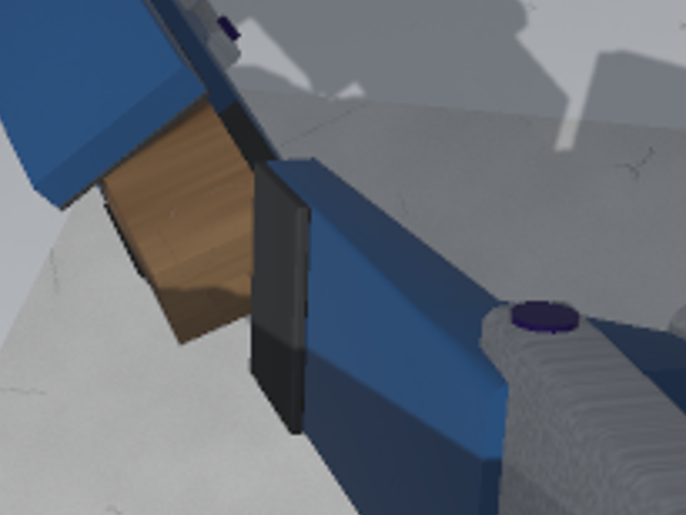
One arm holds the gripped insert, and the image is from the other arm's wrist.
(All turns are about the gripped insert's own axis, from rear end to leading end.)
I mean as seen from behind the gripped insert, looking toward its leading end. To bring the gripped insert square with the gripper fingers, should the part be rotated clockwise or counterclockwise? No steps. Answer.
Clockwise
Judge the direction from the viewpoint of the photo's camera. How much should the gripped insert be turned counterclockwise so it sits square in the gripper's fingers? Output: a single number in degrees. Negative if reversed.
20
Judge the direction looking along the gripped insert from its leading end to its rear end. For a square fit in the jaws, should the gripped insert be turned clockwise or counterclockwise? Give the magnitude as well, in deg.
Counterclockwise, 20°
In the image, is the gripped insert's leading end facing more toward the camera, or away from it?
Toward
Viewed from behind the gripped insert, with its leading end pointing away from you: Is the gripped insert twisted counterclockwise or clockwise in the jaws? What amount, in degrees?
Counterclockwise, 20°
